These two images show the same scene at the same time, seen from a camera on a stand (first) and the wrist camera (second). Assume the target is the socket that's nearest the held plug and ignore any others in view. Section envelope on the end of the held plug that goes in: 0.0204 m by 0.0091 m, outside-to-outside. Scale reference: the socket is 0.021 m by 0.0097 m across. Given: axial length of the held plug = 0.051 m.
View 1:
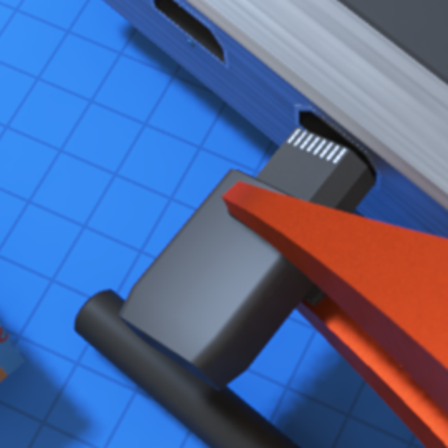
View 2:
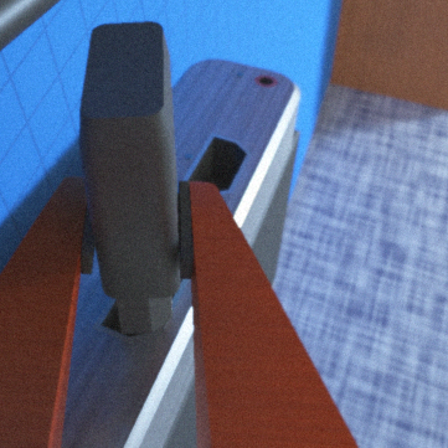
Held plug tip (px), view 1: [331, 151]
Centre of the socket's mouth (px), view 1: [337, 143]
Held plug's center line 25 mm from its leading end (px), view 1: [254, 246]
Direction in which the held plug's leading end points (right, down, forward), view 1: [0.60, -0.77, 0.23]
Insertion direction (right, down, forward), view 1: [0.67, -0.69, 0.26]
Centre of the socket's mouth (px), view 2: [148, 292]
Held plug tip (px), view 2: [147, 286]
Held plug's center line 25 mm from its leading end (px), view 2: [138, 192]
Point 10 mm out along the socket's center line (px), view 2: [149, 256]
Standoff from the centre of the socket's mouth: 2.1 mm
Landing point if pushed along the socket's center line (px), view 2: [147, 293]
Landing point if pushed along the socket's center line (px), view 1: [338, 144]

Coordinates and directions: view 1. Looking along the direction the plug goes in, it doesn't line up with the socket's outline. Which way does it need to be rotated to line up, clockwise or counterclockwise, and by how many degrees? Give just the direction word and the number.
clockwise 23

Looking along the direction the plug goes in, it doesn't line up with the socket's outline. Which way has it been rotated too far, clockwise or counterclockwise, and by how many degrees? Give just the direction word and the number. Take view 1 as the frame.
counterclockwise 23

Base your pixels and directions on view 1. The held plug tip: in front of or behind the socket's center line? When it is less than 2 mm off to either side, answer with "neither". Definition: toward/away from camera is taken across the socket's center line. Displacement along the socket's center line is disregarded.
neither
